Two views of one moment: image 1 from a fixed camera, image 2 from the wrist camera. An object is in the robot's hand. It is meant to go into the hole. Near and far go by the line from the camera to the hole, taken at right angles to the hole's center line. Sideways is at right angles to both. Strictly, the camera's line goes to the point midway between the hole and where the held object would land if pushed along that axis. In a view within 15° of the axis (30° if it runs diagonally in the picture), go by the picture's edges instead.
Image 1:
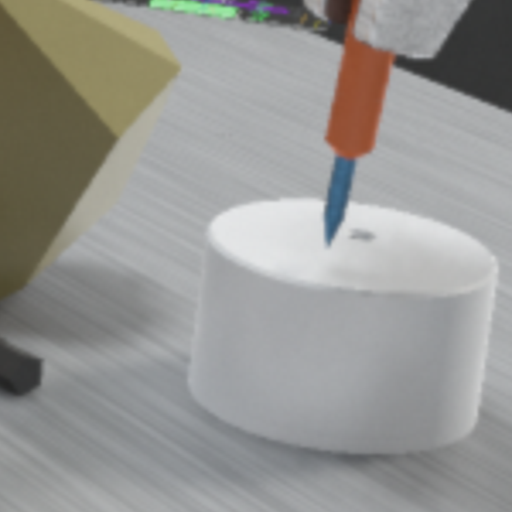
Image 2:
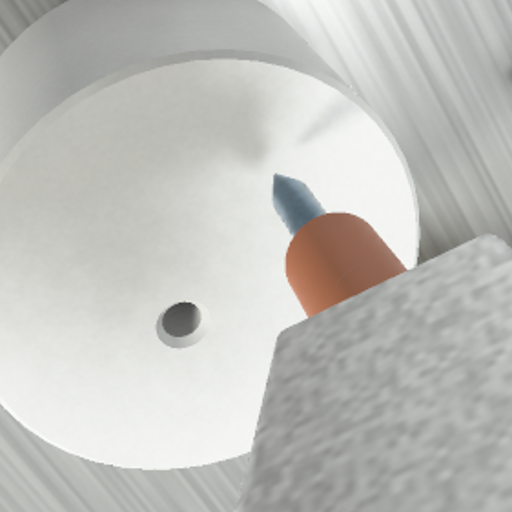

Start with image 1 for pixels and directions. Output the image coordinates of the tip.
(327, 247)
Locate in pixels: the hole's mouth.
(359, 234)
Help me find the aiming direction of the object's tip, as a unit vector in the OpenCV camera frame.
[-0.20, 0.95, 0.24]
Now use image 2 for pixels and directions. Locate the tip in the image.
(276, 176)
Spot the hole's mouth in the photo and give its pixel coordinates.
(183, 324)
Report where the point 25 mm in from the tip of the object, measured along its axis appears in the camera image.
(348, 281)
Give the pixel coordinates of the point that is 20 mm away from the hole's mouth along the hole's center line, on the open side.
(226, 447)
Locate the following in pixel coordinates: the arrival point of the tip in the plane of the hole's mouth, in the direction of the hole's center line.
(267, 163)
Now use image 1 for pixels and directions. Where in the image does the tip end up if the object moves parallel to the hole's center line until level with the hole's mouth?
(325, 264)
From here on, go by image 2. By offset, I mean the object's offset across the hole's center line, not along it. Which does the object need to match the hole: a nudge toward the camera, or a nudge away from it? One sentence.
It needs a nudge away from the camera.
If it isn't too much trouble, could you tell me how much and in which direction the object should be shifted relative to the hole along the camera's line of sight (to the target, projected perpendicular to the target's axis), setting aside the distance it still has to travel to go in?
14.5 mm away from the camera
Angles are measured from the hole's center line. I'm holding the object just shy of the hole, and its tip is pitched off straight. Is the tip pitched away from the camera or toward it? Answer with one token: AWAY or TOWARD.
AWAY
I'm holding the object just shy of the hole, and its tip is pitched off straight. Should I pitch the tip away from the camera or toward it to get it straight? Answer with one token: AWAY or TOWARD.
TOWARD
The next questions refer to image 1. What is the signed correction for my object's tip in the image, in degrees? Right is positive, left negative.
4°
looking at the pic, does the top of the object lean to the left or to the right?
right
